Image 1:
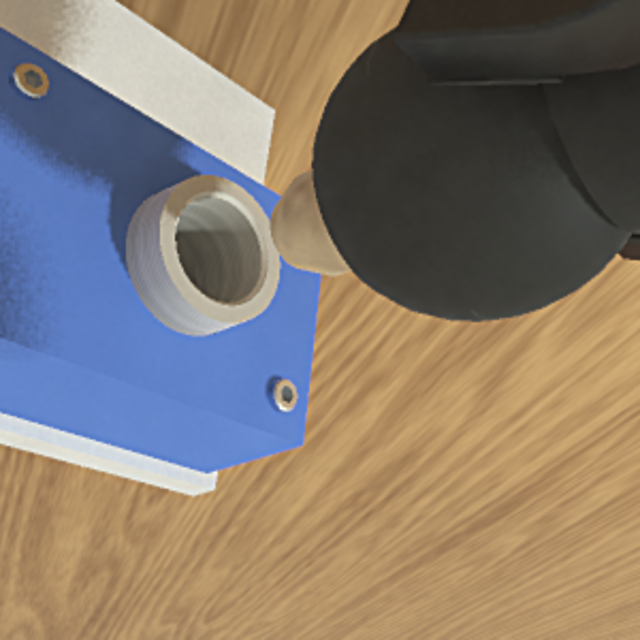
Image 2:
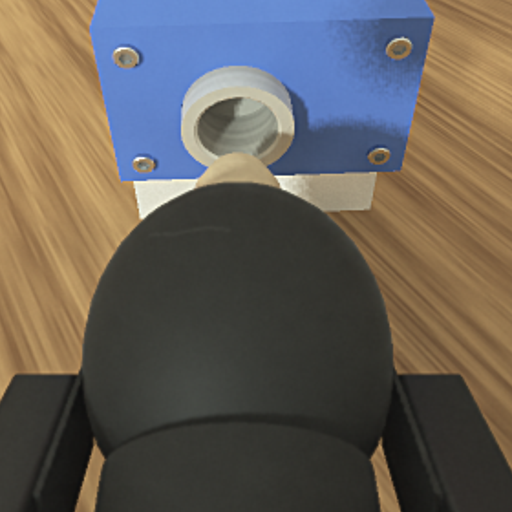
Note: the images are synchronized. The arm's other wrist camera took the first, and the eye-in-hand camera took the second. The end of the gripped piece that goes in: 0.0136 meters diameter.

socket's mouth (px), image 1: (223, 247)
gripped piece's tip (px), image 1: (295, 234)
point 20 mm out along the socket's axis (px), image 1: (338, 199)
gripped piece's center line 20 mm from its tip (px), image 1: (424, 183)
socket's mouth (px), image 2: (237, 132)
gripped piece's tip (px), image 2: (237, 173)
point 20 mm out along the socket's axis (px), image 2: (242, 217)
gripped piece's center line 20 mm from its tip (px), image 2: (237, 281)
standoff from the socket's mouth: 12.7 mm
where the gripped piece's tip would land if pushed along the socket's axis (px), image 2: (235, 122)
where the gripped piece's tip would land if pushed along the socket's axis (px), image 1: (223, 263)
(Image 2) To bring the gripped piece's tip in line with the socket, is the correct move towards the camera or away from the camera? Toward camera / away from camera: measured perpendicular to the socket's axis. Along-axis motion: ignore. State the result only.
away
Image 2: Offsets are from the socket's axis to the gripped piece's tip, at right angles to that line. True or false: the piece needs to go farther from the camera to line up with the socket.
True
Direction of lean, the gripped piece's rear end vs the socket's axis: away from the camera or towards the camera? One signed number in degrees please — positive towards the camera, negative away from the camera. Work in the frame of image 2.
-1
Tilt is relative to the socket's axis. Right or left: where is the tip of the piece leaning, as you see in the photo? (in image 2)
right
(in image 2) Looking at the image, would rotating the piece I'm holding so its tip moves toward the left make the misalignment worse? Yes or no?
No
